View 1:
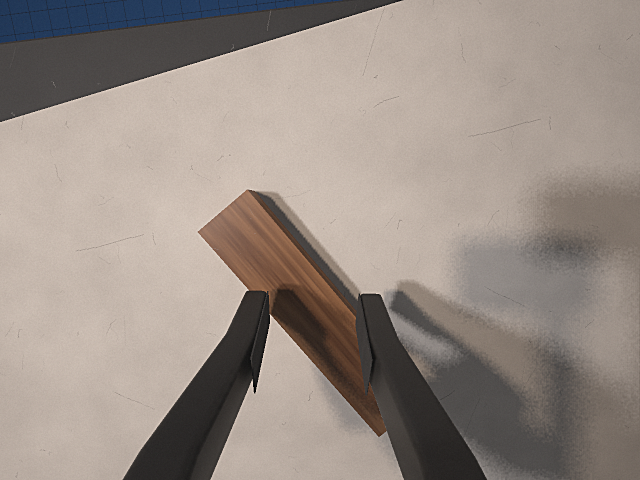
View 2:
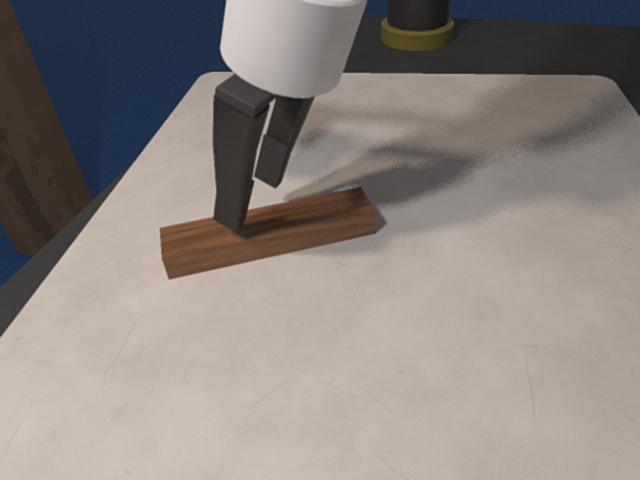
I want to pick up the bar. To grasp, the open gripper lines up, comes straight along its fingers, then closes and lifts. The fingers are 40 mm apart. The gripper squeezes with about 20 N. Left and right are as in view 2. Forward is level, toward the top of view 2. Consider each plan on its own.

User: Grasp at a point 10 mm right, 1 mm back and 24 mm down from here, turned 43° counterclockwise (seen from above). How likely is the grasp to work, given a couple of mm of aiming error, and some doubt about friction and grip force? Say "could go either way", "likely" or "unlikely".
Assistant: could go either way

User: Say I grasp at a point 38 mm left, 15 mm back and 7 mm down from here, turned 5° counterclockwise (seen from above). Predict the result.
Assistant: The fingers miss it, and close on air.

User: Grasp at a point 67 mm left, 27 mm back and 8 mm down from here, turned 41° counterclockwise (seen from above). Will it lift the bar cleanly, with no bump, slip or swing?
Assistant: No.

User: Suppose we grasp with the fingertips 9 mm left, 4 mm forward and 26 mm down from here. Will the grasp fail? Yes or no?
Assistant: Yes

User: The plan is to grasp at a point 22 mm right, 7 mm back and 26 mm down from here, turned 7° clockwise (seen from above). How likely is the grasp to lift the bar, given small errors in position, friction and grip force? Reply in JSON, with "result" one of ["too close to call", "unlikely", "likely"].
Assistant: {"result": "unlikely"}

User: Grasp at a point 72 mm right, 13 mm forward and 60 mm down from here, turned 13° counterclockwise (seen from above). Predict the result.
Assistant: A finger hits the table on the way in.

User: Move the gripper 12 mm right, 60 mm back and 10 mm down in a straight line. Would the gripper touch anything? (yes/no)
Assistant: no

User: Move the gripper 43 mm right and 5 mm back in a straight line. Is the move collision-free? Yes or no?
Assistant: Yes

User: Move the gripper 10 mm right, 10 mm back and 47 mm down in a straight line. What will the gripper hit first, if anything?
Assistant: The bar

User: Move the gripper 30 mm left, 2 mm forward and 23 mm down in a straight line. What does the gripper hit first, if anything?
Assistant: The bar
